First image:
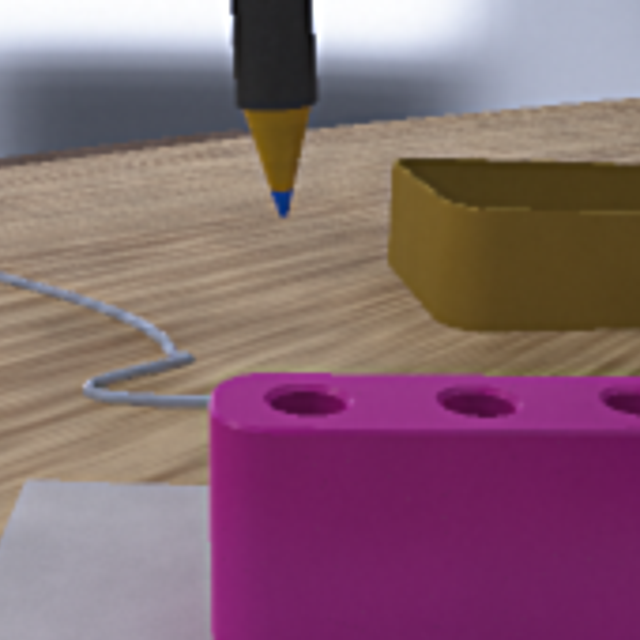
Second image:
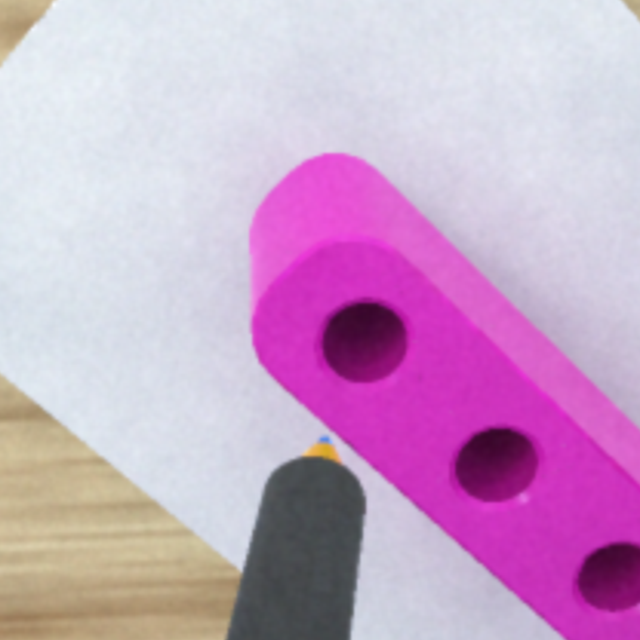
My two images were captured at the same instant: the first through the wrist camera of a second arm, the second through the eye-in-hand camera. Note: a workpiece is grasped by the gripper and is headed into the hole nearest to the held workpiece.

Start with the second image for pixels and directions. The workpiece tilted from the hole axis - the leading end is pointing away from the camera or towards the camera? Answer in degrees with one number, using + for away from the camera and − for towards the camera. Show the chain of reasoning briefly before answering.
Leading end at [325, 440]
50 mm back along its center line: [293, 610]
If it were straight, that would be at [345, 613]
The difference has a component of 8.8 px towards the camera
At about 6.98 px/mm, that's 8.8 / 6.98 = 1.3 mm
Its tail end leans asin(1.3 / 50) = 1° that way, so its leading end points away from the camera
Final answer: 1
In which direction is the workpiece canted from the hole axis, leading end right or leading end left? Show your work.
Leading end at [325, 440]
50 mm back along its center line: [293, 610]
If it were straight, that would be at [345, 613]
The difference has a component of 50.4 px left
At about 8.21 px/mm, that's 50.4 / 8.21 = 6.1 mm
Its tail end leans asin(6.1 / 50) = 7° that way, so its leading end points right
Final answer: right
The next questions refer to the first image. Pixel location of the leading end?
[283, 216]
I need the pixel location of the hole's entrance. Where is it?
[308, 398]
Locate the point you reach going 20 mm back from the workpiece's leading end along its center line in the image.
[277, 107]
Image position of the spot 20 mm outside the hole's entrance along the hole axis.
[312, 301]
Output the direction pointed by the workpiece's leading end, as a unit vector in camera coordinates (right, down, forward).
[0.03, 0.94, 0.34]
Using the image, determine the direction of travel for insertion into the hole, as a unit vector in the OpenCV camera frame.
[-0.06, 0.97, 0.24]
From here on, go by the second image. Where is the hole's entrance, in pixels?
[365, 346]
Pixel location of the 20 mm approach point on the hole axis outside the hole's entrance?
[374, 392]
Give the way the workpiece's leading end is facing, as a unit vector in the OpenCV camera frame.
[0.12, -0.49, 0.86]
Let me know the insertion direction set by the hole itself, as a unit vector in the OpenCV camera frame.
[-0.01, -0.50, 0.87]
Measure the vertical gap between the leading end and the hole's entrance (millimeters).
37.7
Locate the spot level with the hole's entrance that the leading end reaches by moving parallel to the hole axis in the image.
[314, 347]
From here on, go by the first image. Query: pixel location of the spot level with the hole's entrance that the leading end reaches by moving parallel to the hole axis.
[278, 410]
